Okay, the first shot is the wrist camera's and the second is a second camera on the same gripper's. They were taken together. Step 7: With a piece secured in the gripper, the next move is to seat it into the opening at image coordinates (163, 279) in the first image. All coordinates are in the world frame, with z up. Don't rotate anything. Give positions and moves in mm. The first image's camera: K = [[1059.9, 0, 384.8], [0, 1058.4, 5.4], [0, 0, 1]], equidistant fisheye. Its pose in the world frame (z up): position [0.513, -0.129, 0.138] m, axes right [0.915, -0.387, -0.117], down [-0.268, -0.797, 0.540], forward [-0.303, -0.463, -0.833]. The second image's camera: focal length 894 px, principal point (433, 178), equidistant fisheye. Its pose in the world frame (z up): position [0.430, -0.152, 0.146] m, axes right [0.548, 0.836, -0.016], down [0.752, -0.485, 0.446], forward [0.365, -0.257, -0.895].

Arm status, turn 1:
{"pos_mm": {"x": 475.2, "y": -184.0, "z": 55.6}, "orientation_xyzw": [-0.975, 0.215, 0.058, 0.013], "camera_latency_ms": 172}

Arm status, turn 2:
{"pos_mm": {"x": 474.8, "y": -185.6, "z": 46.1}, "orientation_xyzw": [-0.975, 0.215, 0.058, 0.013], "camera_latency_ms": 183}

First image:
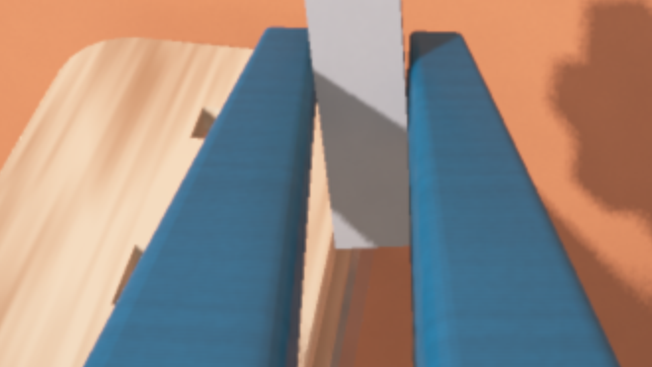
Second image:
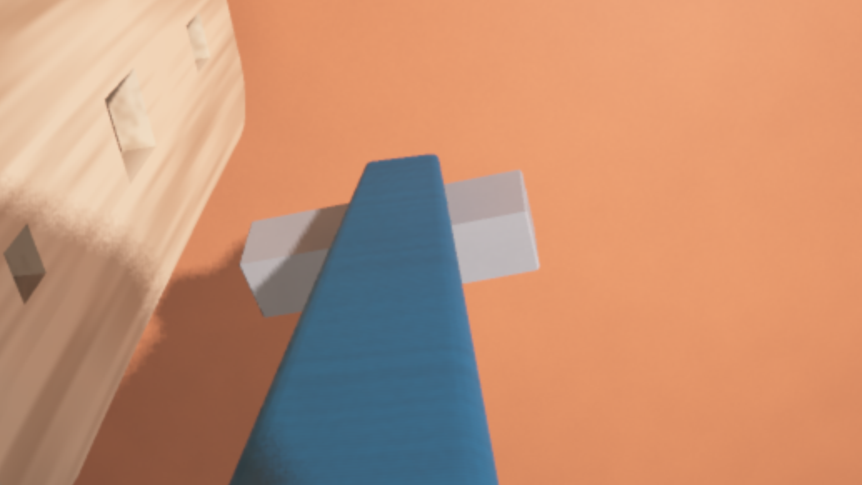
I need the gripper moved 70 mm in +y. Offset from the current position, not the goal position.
{"x": 0.0, "y": 70.0, "z": 0.0}

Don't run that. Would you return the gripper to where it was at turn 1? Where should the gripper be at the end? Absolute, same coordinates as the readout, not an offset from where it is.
{"x": 475.2, "y": -184.0, "z": 55.6}

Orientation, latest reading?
[-0.975, 0.215, 0.058, 0.013]
